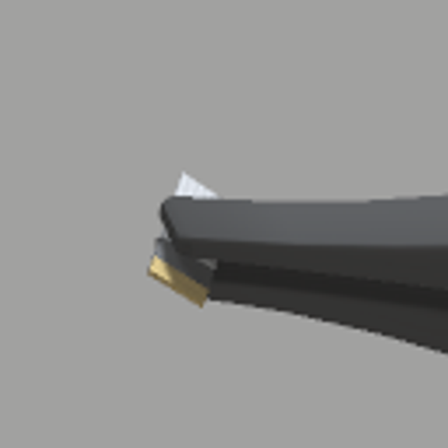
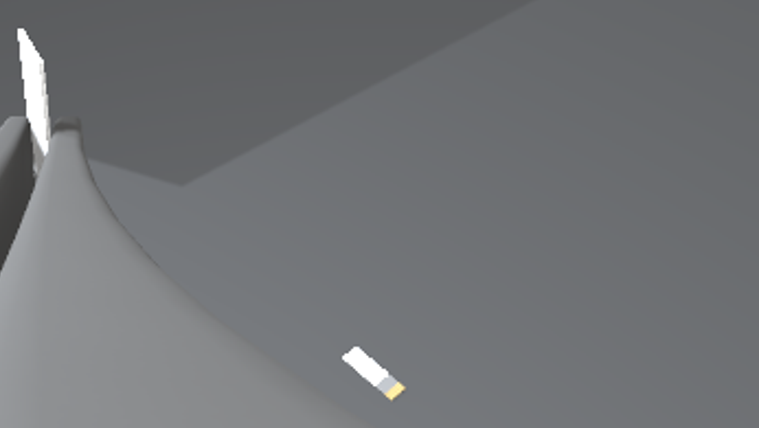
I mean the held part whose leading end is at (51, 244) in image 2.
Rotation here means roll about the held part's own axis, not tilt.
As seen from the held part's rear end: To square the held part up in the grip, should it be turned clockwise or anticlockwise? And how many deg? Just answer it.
21.6° clockwise

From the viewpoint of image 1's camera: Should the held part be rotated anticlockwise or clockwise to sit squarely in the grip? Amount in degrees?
21.6° anticlockwise

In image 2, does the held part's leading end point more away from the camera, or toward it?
Away

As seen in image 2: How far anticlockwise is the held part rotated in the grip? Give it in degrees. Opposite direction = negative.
21.6
